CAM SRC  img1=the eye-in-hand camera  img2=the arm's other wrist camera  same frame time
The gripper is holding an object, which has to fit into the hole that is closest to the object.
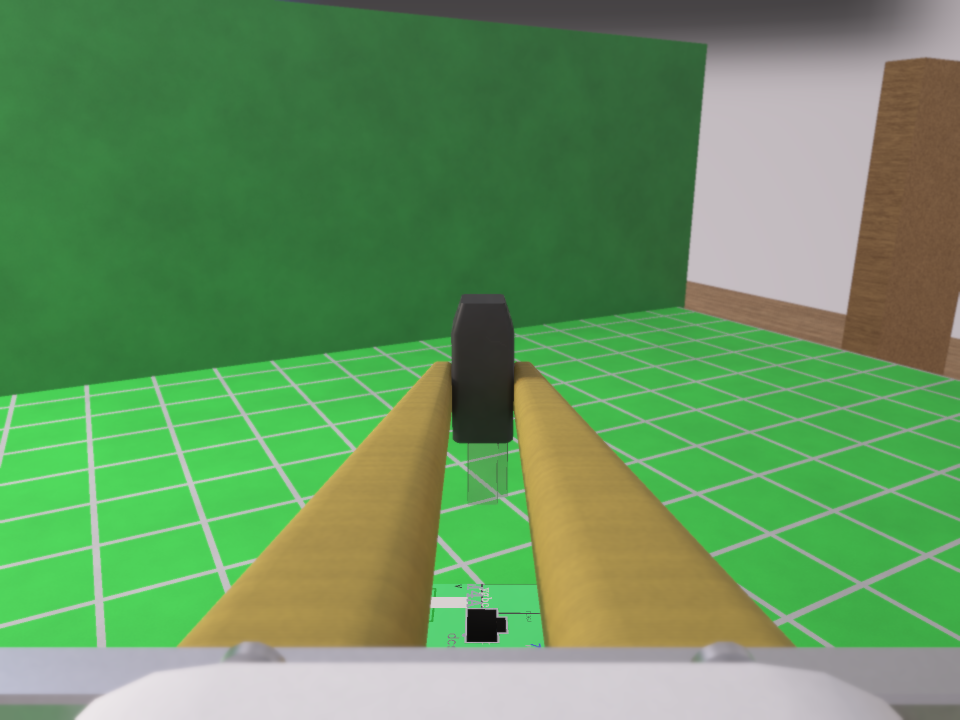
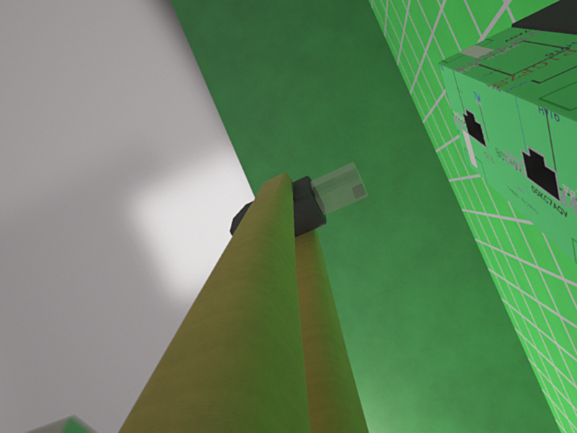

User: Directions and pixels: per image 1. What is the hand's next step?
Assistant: It's lined up and straight, so guide it straight in.
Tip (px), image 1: (482, 493)
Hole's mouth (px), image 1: (481, 625)
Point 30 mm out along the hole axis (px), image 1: (482, 513)
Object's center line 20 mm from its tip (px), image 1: (482, 410)
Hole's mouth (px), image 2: (474, 129)
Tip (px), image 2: (361, 179)
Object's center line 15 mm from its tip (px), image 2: (317, 198)
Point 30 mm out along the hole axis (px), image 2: (376, 172)
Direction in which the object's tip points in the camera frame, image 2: [0.89, -0.39, -0.23]
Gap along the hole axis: 35 mm
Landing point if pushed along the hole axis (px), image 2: (474, 129)
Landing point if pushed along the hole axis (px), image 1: (481, 625)
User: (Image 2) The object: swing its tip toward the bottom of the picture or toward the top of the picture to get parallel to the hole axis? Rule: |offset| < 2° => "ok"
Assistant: ok
